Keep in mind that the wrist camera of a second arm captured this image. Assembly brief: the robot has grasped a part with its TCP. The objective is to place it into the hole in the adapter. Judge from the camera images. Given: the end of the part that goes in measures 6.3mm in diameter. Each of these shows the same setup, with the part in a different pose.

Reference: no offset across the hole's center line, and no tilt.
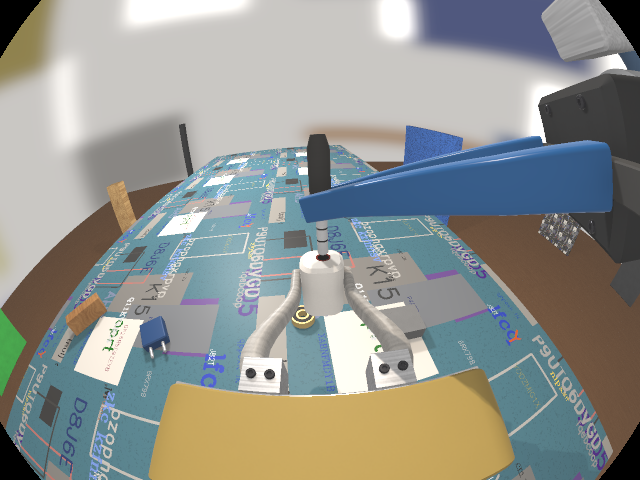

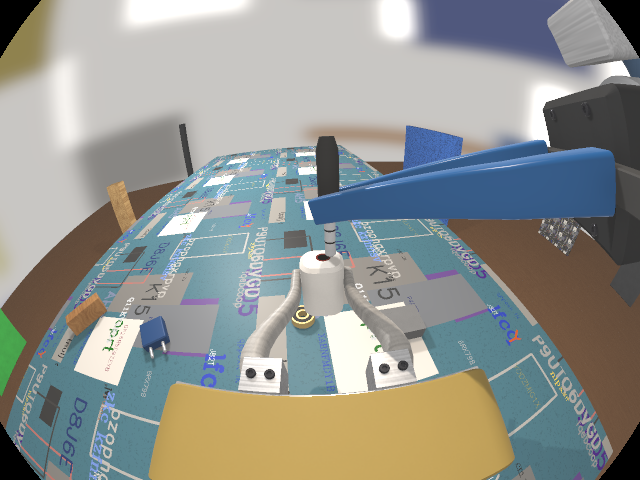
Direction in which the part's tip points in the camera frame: [0.05, 0.89, 0.46]

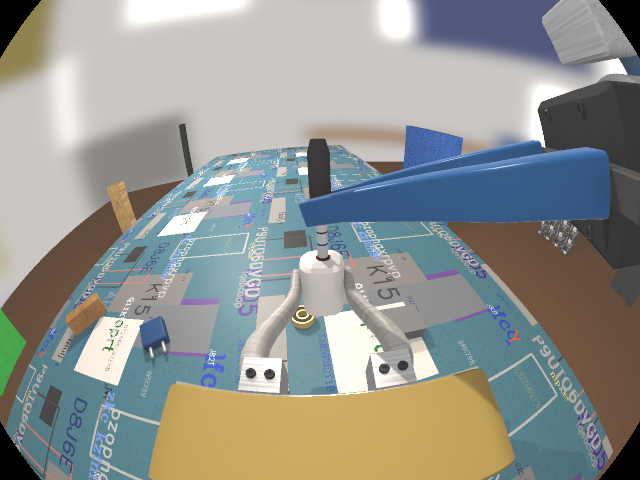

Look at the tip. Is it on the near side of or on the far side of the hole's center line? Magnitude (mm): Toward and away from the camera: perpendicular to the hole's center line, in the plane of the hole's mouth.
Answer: 0.1 mm to the far side
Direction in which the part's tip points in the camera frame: [0.04, 0.89, 0.45]

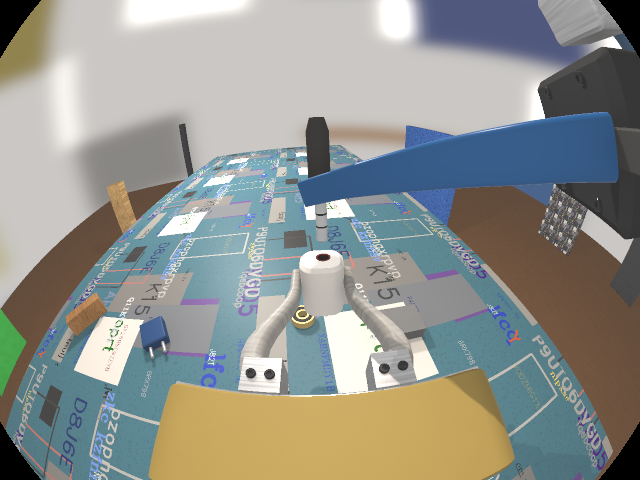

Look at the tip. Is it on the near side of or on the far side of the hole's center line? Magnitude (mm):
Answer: 0.1 mm to the far side
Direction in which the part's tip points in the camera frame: [0.05, 0.89, 0.46]
